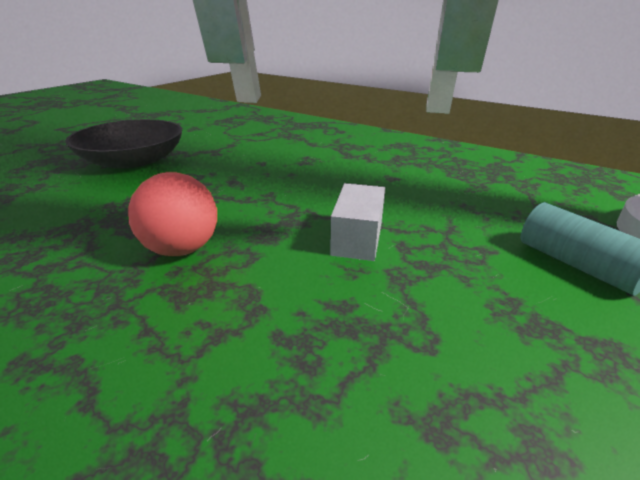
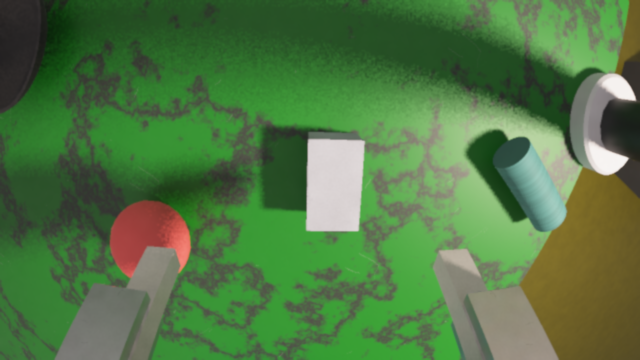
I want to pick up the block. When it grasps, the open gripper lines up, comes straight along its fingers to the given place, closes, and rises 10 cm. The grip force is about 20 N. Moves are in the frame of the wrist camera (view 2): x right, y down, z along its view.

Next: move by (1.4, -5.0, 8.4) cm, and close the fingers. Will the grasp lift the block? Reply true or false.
true

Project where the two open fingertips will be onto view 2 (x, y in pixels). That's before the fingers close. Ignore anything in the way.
(252, 150) and (412, 153)
